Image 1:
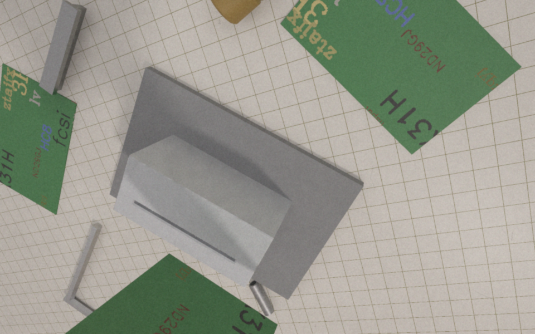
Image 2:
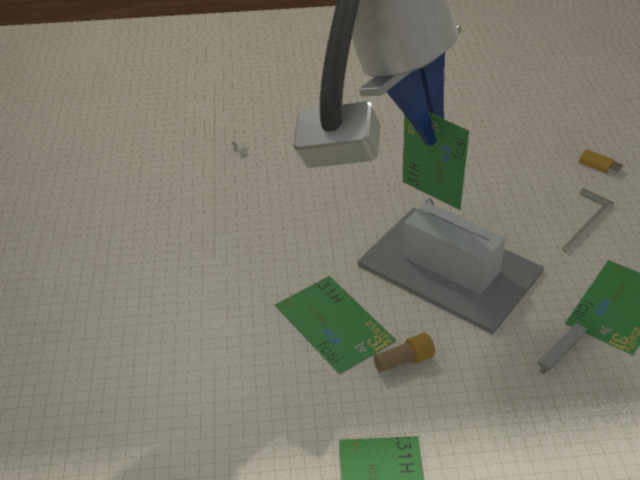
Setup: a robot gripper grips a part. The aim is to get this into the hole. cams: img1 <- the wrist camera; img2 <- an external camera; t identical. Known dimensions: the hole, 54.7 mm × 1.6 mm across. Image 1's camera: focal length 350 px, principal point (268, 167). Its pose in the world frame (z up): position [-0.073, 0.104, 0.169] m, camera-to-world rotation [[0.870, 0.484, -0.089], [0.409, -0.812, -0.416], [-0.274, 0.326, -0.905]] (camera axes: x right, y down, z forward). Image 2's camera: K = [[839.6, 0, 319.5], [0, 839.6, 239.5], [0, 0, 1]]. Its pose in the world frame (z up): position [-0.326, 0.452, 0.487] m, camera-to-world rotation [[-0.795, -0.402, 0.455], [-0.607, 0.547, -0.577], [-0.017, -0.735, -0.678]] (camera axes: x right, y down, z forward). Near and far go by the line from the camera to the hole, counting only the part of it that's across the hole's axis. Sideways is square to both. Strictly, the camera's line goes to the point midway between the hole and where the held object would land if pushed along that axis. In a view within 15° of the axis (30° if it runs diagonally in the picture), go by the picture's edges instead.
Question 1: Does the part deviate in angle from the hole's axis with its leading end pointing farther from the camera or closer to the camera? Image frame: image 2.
Farther
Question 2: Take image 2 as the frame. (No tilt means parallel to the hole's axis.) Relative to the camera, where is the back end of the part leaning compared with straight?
Toward the camera
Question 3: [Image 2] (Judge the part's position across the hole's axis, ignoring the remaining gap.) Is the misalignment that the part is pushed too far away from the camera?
Yes
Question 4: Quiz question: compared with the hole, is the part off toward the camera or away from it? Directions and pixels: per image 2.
Away from it
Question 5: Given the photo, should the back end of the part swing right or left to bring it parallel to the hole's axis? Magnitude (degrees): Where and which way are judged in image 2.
Right, 1 degree
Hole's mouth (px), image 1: (183, 231)
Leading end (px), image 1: (221, 288)
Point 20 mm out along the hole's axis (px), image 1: (158, 255)
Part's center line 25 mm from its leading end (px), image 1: (193, 324)
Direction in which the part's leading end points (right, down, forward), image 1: [0.26, -0.18, 0.95]
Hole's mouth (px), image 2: (458, 226)
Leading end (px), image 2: (430, 195)
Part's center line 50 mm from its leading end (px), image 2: (434, 151)
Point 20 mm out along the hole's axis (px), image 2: (461, 206)
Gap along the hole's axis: 15.0 mm
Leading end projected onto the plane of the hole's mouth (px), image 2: (429, 210)
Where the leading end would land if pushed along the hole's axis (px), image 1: (234, 267)
